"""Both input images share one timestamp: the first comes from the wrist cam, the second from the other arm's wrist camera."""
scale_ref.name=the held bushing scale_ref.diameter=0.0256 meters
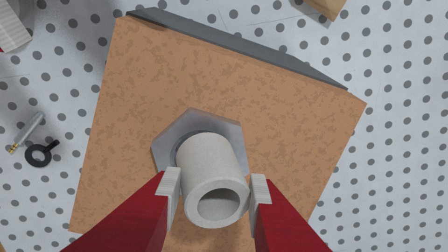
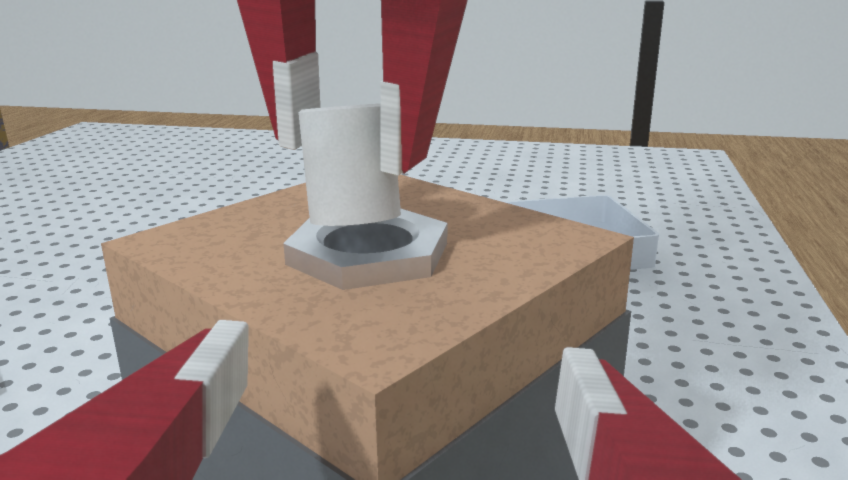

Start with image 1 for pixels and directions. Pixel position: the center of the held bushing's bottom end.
(204, 156)

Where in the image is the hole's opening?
(201, 159)

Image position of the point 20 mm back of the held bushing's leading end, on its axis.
(213, 185)

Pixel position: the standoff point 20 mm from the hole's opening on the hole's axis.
(202, 181)

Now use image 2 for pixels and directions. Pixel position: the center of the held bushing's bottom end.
(355, 217)

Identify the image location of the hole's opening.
(368, 232)

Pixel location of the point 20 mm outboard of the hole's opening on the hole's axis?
(365, 166)

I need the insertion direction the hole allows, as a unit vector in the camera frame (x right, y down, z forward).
[0.01, 0.92, 0.38]

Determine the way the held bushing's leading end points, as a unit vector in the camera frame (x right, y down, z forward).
[0.08, 0.98, 0.18]

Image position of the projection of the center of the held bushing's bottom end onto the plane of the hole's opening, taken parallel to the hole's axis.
(356, 237)

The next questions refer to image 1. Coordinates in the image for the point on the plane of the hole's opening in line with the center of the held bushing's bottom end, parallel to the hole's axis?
(204, 151)

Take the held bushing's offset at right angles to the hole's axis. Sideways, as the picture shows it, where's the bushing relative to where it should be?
Too far right

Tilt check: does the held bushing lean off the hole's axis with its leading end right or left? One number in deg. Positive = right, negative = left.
-8

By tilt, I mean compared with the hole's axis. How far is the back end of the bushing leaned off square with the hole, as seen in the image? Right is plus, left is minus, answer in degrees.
8°

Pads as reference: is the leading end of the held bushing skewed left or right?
Left

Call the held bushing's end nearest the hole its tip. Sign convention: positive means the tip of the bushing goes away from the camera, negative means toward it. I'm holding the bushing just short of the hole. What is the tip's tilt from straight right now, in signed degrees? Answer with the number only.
-10

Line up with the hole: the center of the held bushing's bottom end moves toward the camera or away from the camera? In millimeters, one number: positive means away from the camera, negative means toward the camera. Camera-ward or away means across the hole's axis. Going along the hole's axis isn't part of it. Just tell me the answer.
+4.2

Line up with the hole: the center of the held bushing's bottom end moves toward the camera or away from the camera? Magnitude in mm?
Away, 4.2 mm

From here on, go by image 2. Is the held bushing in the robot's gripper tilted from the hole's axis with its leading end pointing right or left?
Right

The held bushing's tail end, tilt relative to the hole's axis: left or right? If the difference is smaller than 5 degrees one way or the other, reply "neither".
neither
